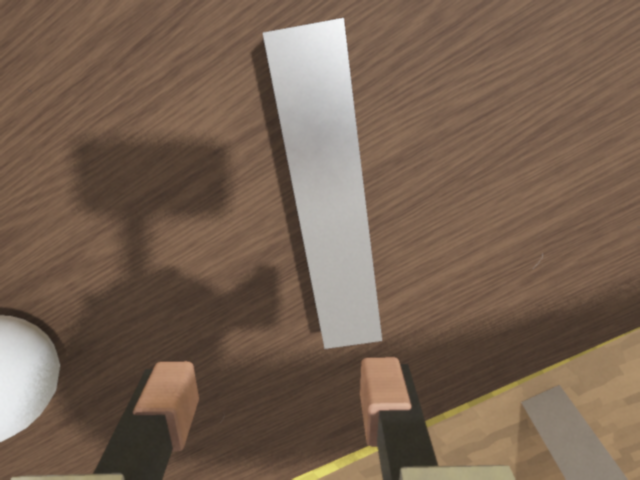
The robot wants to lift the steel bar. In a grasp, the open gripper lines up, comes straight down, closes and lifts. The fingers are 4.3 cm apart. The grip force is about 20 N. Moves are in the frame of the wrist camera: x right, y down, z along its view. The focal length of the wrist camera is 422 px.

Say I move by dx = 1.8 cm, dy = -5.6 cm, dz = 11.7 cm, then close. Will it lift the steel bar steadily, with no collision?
Yes

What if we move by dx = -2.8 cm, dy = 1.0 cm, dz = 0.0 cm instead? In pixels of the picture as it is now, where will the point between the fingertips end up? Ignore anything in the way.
[172, 416]

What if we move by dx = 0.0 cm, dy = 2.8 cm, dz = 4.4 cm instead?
[290, 416]

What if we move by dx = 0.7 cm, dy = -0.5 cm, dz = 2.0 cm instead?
[307, 342]

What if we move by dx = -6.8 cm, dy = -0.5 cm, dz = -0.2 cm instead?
[13, 363]

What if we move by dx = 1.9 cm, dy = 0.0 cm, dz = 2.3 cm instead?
[345, 355]

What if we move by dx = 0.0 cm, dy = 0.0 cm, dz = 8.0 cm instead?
[296, 320]

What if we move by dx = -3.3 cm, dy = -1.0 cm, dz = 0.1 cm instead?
[154, 341]
